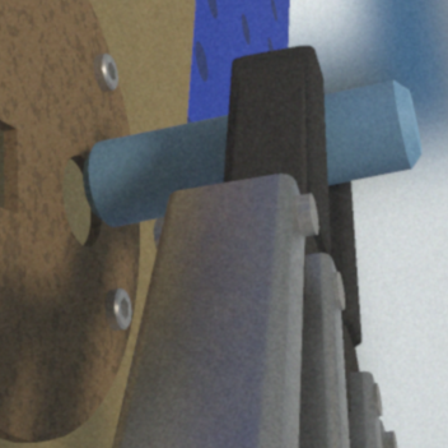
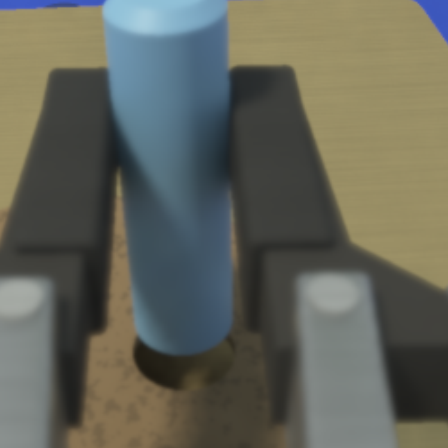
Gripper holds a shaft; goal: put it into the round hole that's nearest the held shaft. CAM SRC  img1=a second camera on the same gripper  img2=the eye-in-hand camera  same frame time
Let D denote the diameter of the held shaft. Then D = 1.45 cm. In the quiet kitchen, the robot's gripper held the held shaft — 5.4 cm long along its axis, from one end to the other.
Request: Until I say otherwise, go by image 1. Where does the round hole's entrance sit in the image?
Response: [83, 200]

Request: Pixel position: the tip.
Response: [96, 186]

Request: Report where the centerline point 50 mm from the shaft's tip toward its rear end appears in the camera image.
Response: [387, 127]

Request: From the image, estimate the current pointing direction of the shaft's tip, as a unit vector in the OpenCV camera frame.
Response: [-0.97, 0.20, 0.13]

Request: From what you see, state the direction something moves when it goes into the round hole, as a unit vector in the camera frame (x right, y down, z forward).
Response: [-0.98, 0.18, 0.11]

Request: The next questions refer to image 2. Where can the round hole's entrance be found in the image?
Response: [184, 350]

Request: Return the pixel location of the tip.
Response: [184, 327]

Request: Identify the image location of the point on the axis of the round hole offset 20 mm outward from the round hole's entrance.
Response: [183, 247]

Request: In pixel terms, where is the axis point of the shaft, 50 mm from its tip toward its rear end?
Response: [166, 25]

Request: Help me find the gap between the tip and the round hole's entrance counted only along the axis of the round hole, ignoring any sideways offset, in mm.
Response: 1.9 mm

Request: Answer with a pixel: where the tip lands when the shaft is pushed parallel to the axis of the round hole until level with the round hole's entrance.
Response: [184, 336]

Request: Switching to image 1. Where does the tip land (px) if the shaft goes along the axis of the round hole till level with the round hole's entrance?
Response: [86, 188]

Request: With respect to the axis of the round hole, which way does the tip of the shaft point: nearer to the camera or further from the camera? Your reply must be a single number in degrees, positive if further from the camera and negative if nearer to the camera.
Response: 2

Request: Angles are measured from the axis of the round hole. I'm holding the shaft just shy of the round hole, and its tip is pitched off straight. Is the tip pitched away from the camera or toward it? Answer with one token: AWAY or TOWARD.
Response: AWAY

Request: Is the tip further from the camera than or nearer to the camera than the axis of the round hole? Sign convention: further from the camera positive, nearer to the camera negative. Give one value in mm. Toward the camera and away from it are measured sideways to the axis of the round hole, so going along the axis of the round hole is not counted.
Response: 1.9

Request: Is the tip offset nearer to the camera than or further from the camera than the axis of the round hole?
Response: further

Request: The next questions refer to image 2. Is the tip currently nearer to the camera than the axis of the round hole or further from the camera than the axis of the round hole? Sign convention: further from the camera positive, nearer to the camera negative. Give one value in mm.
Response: 2.7

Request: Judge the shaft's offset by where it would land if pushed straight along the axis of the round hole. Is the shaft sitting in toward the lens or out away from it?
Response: out
